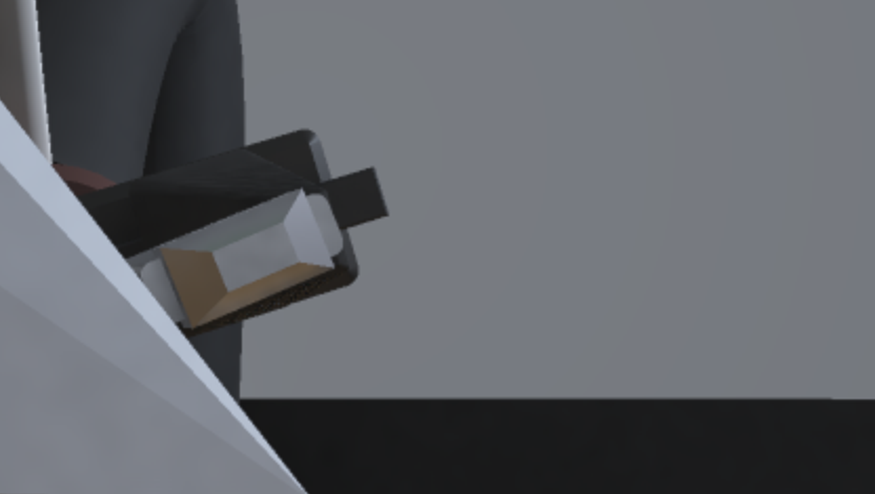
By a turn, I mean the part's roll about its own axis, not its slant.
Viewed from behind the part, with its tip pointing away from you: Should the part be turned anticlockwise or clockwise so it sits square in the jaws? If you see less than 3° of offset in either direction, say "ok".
Anticlockwise
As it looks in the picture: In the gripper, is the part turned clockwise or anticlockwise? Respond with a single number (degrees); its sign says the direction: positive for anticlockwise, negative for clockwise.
5.5
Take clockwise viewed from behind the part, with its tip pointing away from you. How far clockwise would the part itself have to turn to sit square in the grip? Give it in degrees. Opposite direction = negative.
-5.5
